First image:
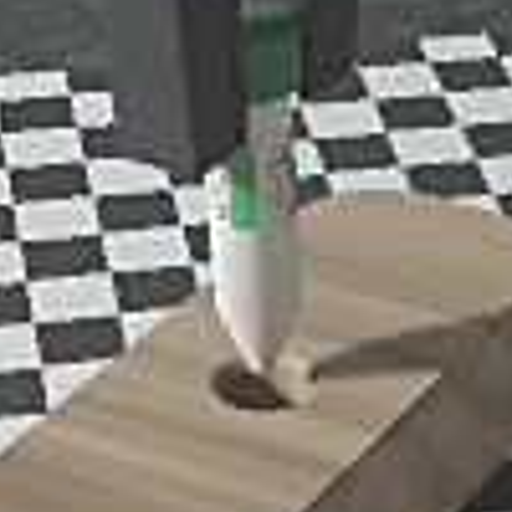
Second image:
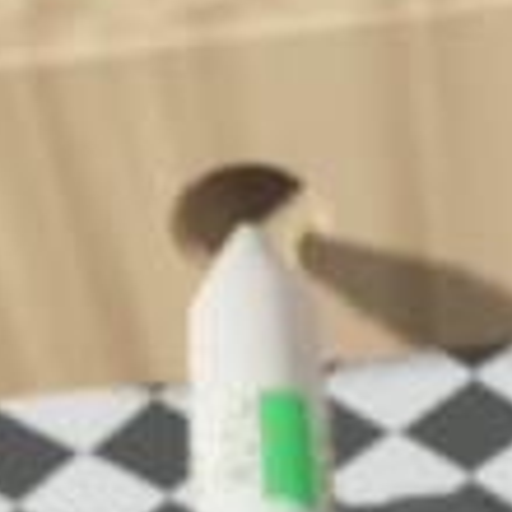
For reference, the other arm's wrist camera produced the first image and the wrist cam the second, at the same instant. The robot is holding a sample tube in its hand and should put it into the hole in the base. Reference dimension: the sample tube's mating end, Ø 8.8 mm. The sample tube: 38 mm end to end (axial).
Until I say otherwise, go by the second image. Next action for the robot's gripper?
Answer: It's lined up and straight, so guide it straight in.
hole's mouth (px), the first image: x=264, y=381
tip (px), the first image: x=263, y=369
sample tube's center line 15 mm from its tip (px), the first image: x=255, y=239
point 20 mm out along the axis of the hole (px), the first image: x=254, y=207
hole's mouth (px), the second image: x=249, y=223
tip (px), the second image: x=250, y=236
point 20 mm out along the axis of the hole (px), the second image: x=262, y=436
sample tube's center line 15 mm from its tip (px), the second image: x=259, y=394
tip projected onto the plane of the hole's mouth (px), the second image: x=249, y=222
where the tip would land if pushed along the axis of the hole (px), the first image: x=264, y=381
